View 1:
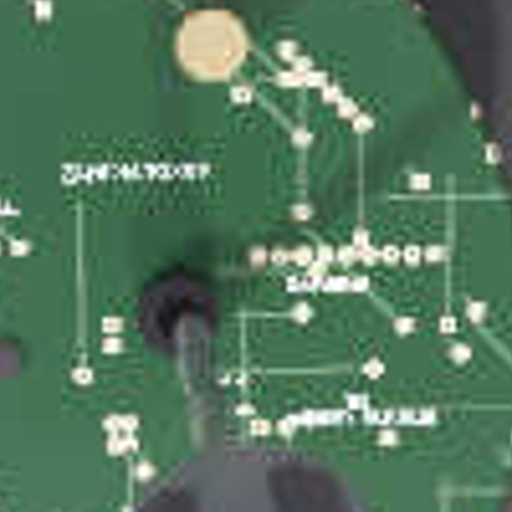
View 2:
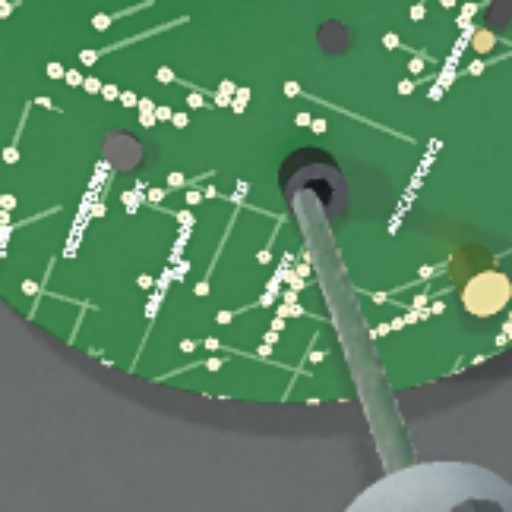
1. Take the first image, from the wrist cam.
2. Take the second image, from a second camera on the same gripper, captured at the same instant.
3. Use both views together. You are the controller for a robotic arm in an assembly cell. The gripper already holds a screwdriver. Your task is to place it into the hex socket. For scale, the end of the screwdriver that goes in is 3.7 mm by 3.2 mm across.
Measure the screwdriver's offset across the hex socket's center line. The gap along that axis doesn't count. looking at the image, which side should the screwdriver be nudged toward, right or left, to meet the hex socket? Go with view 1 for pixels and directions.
left
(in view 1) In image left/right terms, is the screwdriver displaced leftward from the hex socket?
No
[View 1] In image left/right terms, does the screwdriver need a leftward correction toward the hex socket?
Yes
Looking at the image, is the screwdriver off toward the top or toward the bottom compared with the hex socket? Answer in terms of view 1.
It's off toward the bottom of the image.
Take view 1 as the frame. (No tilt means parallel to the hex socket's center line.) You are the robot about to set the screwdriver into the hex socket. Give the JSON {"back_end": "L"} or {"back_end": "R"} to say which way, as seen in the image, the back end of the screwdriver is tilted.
{"back_end": "R"}
